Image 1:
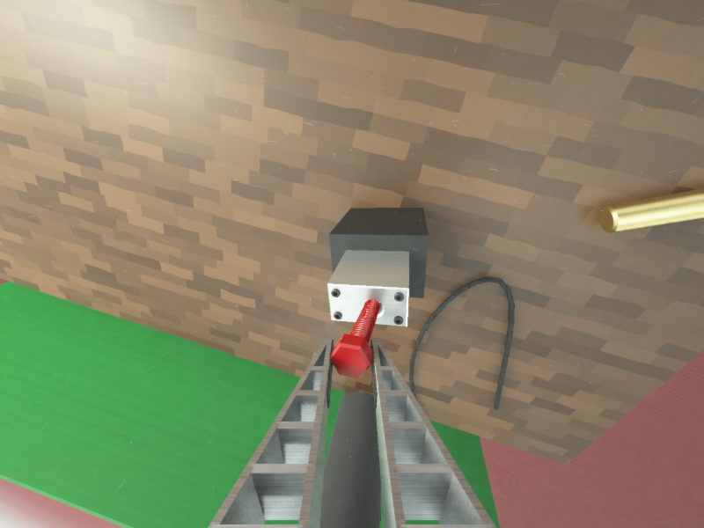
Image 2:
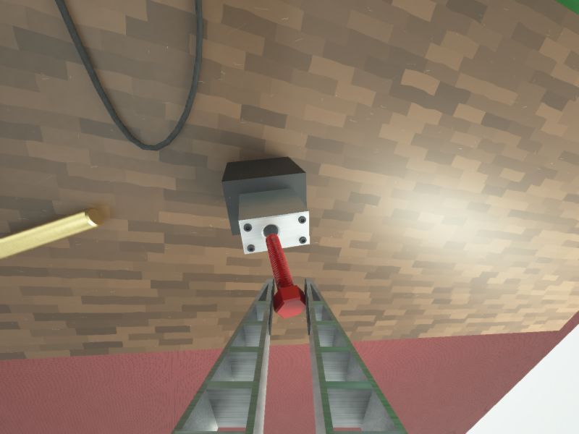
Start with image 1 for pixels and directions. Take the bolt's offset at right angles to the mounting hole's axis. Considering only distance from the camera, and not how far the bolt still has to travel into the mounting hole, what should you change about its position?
Move it farther from the camera
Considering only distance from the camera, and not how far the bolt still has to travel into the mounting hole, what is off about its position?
It is too close to the camera
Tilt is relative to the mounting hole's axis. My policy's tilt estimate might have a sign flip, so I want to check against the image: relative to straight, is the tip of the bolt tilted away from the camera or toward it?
The tip is tilted away from the camera.
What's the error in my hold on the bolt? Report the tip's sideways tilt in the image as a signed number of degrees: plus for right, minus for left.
4°
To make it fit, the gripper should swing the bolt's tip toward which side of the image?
Left
